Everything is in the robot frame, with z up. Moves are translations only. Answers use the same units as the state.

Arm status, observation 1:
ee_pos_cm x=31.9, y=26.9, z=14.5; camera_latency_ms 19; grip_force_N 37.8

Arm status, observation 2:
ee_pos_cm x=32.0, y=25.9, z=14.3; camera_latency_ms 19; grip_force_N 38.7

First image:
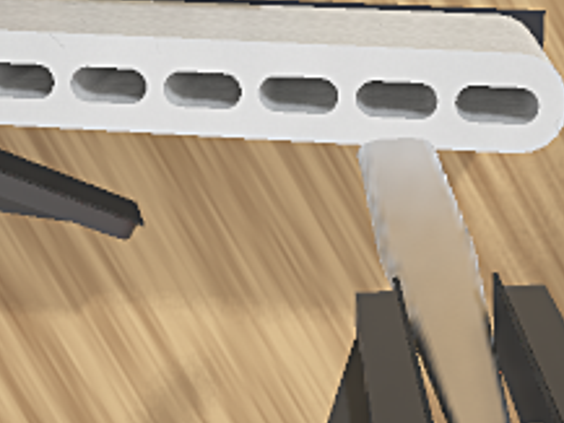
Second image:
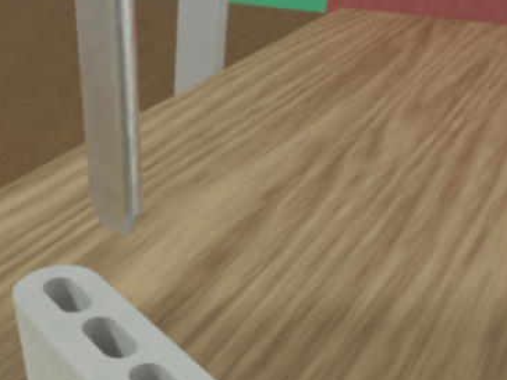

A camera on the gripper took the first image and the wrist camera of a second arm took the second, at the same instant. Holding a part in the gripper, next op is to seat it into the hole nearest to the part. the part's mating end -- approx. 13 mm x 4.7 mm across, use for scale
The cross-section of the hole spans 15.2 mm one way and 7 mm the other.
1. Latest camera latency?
19 ms

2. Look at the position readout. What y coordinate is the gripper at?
25.9

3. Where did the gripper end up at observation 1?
x=31.9, y=26.9, z=14.5
